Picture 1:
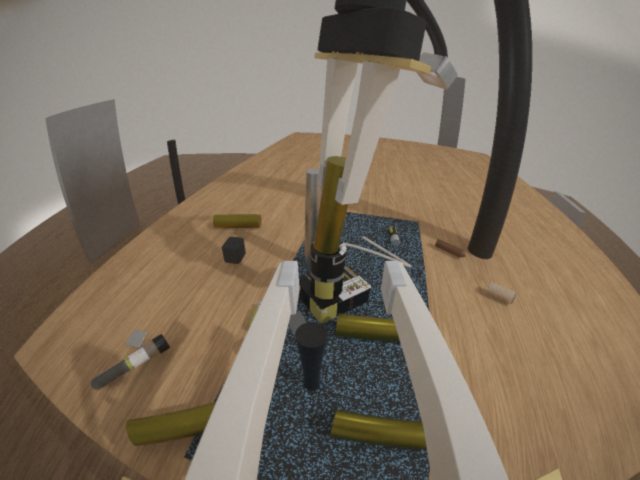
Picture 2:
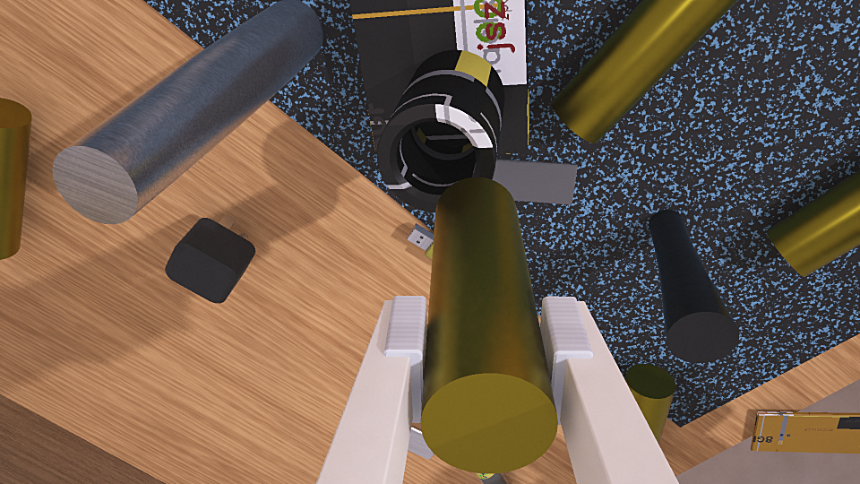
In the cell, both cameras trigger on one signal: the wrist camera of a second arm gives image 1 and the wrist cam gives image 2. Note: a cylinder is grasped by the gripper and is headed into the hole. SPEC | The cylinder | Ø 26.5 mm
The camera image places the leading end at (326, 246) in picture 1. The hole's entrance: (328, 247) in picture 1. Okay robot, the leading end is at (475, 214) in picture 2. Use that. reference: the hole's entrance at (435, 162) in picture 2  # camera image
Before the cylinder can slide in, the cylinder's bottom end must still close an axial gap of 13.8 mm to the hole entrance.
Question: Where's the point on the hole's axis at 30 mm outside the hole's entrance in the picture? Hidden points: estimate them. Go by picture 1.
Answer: (329, 223)
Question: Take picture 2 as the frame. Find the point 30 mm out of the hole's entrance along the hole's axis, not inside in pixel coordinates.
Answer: (420, 206)
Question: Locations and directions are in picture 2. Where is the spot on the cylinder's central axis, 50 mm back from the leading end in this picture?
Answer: (481, 301)
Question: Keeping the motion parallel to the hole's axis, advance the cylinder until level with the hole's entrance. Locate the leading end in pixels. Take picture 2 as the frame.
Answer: (479, 194)
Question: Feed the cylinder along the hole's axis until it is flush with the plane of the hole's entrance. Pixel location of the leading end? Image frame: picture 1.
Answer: (325, 257)
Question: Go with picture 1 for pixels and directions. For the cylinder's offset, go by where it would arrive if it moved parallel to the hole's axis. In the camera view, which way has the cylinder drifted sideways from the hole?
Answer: To the left
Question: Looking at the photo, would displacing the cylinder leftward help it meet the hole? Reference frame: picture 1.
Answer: No
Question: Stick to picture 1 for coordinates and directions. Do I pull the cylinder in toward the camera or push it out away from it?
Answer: Push it out away from the camera, 18.9 mm.
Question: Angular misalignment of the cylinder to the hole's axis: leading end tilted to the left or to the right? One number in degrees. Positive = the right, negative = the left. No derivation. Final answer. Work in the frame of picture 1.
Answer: -7
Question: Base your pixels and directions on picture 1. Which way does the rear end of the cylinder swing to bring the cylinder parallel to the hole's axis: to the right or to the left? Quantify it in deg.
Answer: Left, 7 deg
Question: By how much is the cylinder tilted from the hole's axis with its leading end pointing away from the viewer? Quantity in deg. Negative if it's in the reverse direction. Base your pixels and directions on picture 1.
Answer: +4
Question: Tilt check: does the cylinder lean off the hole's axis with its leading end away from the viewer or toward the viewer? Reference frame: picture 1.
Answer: Away
